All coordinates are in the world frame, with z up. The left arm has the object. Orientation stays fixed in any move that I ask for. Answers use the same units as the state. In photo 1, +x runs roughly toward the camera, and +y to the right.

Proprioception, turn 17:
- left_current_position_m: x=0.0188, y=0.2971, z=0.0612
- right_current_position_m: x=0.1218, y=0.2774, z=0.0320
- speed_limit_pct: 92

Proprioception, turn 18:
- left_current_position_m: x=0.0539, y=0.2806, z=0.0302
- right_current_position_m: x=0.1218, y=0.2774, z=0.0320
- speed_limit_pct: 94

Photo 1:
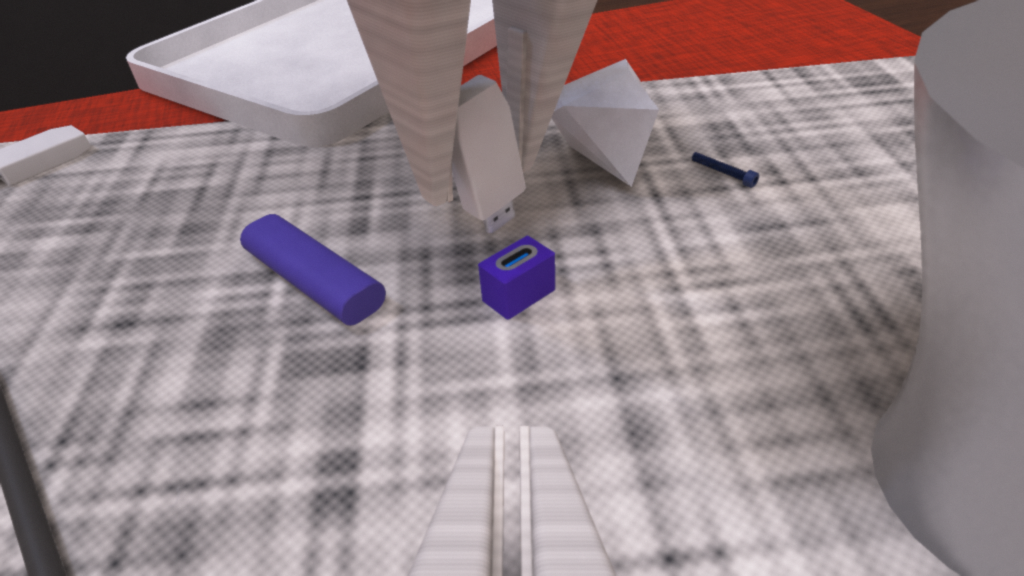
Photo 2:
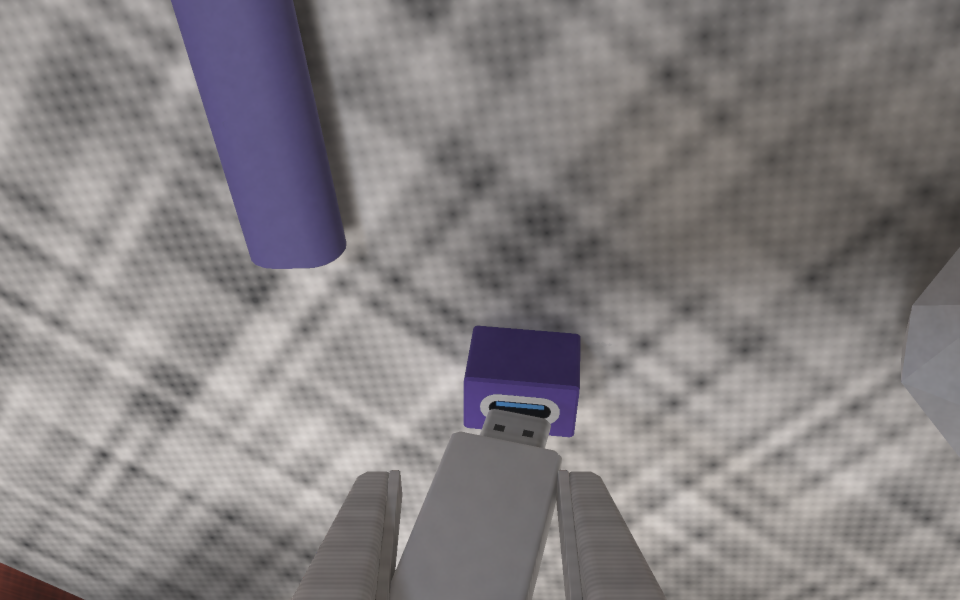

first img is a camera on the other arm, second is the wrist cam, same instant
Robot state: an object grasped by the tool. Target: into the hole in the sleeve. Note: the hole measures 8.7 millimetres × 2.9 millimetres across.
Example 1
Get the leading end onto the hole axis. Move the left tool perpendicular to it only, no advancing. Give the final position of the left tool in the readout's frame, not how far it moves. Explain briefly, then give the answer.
Now at x=0.0539, y=0.2806, z=0.0302
Move by x=0.0045, y=0.0026, z=0.0000
x: 0.0539 + 0.0045 = 0.0584
y: 0.2806 + 0.0026 = 0.2832
z: 0.0302 + 0.0000 = 0.0302
Answer: x=0.0584, y=0.2832, z=0.0302

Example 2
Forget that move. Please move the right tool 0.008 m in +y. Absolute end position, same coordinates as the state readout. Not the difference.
x=0.1218, y=0.2854, z=0.0320
